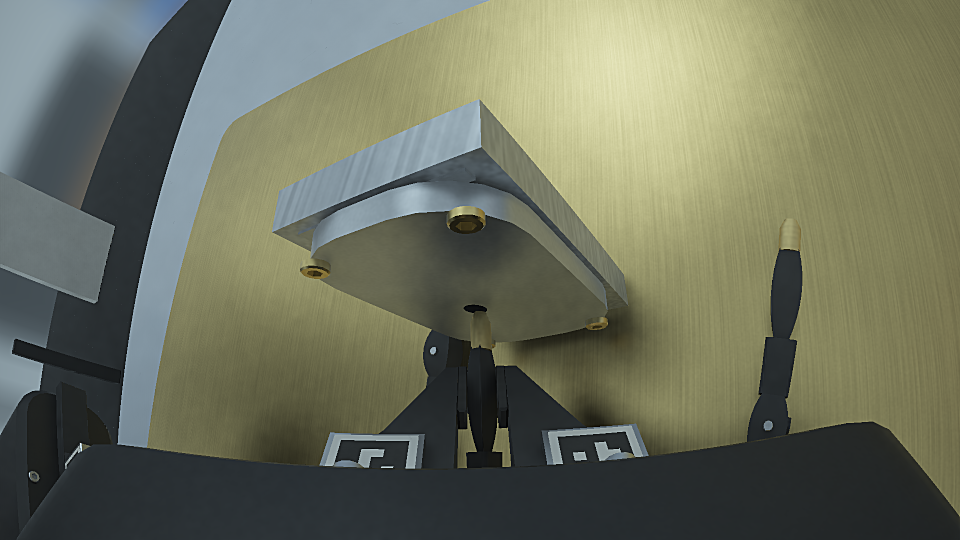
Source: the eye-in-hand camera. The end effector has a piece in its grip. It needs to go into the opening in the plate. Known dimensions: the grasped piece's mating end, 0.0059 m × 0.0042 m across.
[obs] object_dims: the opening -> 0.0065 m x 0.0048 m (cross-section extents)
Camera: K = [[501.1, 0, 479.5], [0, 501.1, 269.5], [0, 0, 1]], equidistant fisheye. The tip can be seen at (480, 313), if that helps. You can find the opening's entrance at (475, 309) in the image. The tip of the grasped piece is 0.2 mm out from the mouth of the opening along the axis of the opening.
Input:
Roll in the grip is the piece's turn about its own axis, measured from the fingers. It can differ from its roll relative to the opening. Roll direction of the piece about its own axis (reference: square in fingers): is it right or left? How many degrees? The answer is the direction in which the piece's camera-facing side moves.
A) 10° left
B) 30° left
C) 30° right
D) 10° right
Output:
B
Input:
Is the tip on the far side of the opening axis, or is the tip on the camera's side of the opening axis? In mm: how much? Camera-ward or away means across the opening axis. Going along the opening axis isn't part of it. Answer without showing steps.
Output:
far side, 2 mm
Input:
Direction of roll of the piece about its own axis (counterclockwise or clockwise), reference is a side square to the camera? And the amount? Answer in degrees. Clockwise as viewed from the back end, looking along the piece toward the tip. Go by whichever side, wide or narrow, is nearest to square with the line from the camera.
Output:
counterclockwise, 30°
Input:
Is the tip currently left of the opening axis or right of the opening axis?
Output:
right
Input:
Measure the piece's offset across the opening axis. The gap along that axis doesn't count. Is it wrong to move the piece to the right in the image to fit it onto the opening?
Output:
Yes
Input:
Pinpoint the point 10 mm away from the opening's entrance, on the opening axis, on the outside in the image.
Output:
(476, 352)
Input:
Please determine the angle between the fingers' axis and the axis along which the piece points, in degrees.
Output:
43°
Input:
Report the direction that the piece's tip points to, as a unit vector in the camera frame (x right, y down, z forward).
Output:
[-0.03, -0.92, 0.40]
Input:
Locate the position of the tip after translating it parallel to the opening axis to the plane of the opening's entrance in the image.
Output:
(480, 312)
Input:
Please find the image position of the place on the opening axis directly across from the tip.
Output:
(475, 309)
